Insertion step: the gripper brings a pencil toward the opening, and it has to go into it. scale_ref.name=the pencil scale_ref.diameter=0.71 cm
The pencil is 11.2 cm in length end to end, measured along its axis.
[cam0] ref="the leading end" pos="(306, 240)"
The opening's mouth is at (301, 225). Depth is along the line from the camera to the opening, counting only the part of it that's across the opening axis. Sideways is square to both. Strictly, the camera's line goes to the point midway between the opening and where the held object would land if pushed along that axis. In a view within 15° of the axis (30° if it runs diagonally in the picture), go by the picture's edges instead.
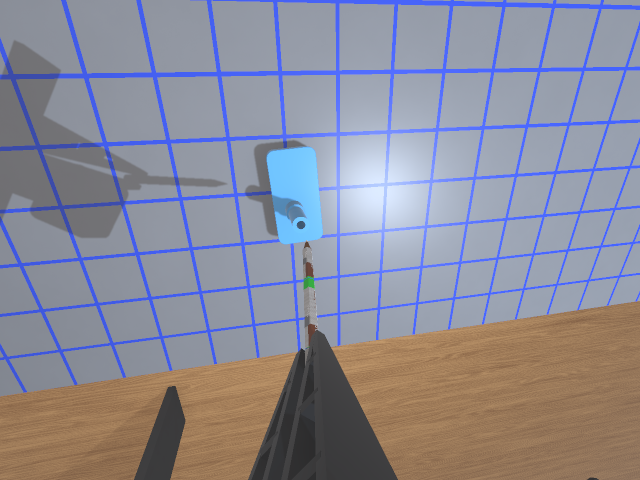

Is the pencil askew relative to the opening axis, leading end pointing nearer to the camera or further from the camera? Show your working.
Leading end at (306, 240)
50 mm back along its center line: (308, 280)
If it were straight, that would be at (319, 269)
The difference has a component of 6.9 px further from the camera
At about 1.49 px/mm, that's 6.9 / 1.49 = 4.6 mm
Its tail end leans asin(4.6 / 50) = 5° that way, so its leading end points nearer to the camera
Answer: Nearer
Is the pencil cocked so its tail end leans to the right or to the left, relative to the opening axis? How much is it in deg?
9° left
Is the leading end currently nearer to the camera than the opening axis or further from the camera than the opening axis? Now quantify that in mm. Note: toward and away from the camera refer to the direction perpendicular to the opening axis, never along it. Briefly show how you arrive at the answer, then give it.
Leading end at (306, 240), opening at (301, 225)
Gap along the axis ≈ 40.8 mm
Pushed straight in, it lands at (299, 224)
Its miss has a component of 1.3 px nearer to the camera
Scale that way ≈ 1.08 px/mm
Offset = 1.3 / 1.08 = 1.2 mm
Answer: 1.2 mm nearer
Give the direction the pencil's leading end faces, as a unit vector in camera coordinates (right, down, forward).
[-0.04, -0.50, 0.87]
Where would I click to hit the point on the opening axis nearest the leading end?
(308, 241)
